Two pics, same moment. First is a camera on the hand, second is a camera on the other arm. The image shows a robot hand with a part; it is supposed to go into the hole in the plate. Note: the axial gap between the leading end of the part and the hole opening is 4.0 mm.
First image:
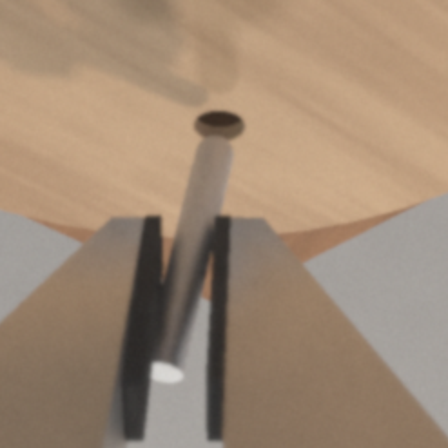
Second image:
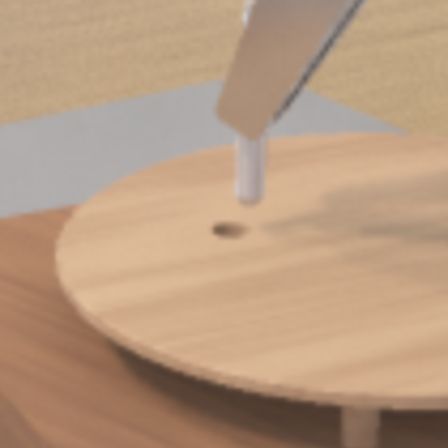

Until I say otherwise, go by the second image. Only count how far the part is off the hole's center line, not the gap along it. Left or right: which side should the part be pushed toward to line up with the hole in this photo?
left
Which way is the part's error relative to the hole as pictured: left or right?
Right
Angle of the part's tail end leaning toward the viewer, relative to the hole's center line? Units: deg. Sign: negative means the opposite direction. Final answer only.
-10
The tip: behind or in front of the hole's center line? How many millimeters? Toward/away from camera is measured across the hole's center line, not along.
1.0 mm in front
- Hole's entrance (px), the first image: [219, 126]
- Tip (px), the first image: [218, 139]
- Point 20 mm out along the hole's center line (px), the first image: [216, 276]
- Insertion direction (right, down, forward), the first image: [0.00, -0.85, 0.53]
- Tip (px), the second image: [248, 206]
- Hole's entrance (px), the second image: [230, 229]
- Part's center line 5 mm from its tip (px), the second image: [250, 173]
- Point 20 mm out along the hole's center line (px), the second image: [228, 99]
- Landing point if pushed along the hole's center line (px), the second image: [249, 232]
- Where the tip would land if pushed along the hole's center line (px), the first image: [218, 110]
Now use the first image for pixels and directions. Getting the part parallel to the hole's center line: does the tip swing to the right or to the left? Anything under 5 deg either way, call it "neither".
Left
